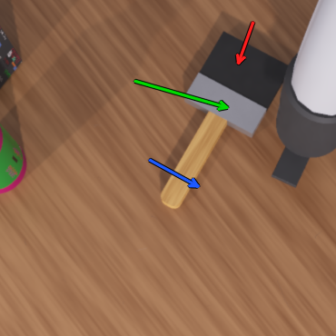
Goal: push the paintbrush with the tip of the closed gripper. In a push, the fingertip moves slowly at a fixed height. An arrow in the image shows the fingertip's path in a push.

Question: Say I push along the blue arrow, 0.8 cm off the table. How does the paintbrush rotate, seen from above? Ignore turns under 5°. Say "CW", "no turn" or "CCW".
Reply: CCW
